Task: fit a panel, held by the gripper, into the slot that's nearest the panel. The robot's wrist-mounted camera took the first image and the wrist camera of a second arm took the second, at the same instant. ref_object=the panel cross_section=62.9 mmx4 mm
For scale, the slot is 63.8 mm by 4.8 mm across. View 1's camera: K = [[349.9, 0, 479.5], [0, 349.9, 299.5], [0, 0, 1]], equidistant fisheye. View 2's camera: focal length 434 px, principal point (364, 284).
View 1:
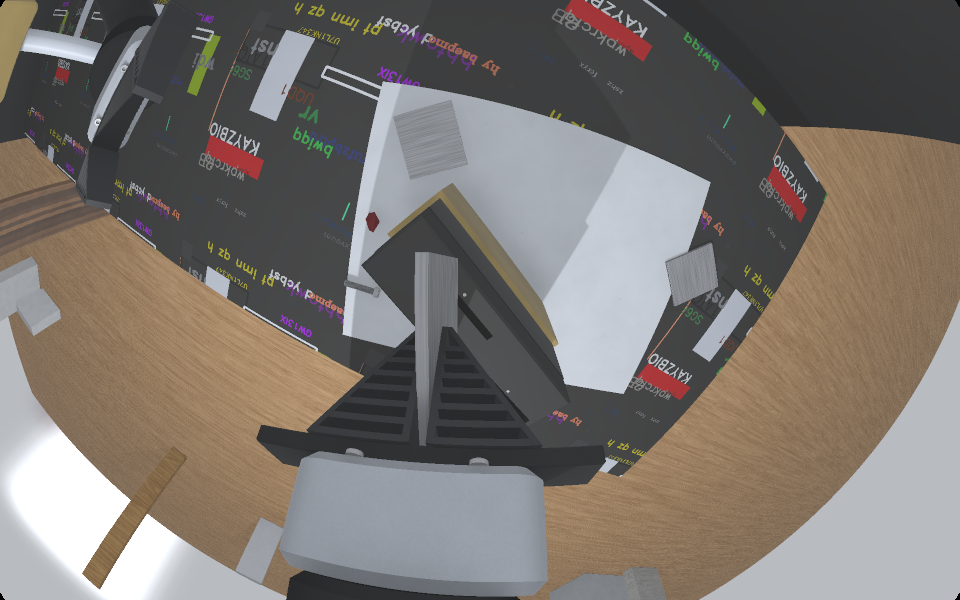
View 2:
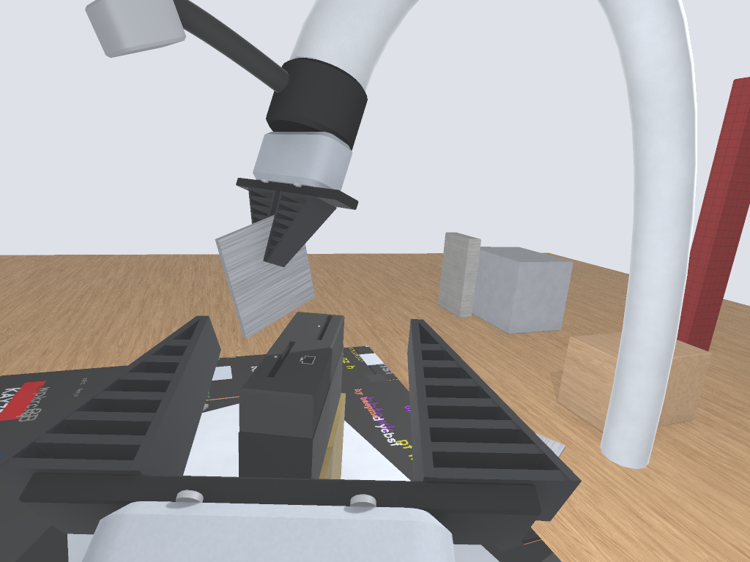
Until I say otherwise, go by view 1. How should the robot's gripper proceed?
Swing the panel's tail end 6° right and 16° away from the camera, pivoting on its leading end. Turn it 37° counterclockwise, as seen from its tail end. Move the panel 0.15 cm away from the camera. Then slide it straight in.
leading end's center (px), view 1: (453, 322)
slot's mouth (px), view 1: (457, 299)
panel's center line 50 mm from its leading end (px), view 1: (435, 343)
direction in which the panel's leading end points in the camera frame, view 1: [0.06, -0.09, 0.99]
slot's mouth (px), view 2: (282, 357)
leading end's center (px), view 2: (281, 316)
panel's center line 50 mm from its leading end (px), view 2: (266, 253)
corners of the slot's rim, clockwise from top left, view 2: (289, 341), (295, 341), (273, 377), (266, 376)
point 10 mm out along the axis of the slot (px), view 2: (282, 345)
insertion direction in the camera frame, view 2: [-0.06, 0.97, 0.25]
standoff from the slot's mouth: 3.27 cm
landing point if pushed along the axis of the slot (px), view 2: (280, 358)
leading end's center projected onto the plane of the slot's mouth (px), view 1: (458, 297)
